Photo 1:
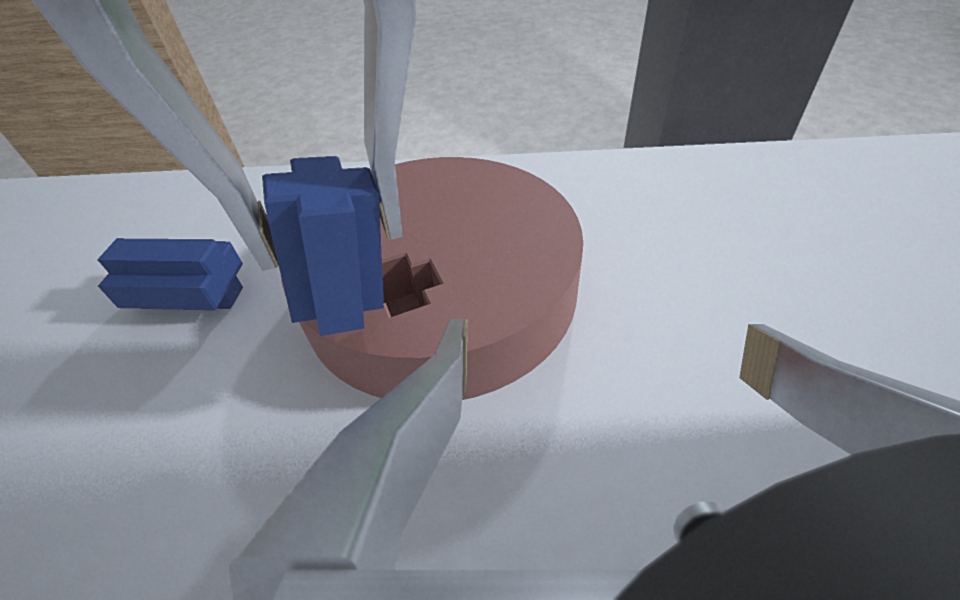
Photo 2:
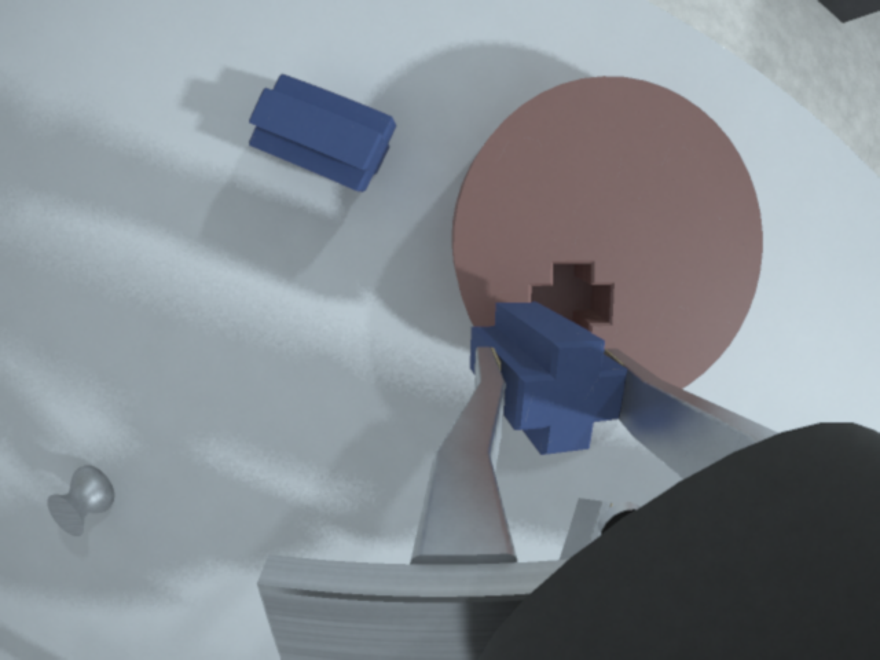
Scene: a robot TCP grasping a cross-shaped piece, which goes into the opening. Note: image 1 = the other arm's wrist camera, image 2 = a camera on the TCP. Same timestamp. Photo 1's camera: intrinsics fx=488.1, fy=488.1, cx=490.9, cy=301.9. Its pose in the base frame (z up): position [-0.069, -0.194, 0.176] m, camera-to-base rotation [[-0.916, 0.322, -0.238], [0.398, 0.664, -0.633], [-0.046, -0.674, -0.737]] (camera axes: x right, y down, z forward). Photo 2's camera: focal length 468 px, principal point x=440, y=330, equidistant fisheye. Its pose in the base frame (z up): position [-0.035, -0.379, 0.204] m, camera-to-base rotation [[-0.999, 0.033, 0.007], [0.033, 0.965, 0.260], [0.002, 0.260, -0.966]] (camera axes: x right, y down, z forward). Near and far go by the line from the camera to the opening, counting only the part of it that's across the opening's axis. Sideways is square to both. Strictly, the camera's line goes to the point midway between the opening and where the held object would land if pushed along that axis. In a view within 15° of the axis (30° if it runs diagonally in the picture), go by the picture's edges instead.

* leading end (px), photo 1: x=336, y=303
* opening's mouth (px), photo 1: x=398, y=283
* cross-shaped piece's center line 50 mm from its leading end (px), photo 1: x=320, y=183
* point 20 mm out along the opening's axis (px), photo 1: x=388, y=246
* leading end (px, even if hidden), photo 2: x=512, y=345
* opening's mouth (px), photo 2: x=572, y=305
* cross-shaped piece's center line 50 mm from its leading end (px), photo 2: x=573, y=400
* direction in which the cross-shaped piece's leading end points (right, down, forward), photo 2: [-0.18, -0.26, 0.95]
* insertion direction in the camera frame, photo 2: [0.00, -0.26, 0.97]
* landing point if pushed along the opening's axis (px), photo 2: x=508, y=336
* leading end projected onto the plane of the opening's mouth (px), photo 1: x=344, y=322
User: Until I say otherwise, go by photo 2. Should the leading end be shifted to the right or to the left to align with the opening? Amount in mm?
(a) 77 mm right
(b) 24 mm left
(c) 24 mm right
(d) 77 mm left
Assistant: c
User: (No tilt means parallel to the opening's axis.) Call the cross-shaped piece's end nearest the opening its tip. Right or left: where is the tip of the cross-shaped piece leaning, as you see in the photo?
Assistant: left
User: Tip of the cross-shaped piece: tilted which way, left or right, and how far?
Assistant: 10° to the left
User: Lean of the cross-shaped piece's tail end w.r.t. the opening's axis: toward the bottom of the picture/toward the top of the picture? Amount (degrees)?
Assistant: 0°
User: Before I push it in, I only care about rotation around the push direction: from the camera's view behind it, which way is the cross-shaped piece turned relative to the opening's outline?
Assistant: Clockwise
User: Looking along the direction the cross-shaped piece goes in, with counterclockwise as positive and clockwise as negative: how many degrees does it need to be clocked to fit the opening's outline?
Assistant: 3°
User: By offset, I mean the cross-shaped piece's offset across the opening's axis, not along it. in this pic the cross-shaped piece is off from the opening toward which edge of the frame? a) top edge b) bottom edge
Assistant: b
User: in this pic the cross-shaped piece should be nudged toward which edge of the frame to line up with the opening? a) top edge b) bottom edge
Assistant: a
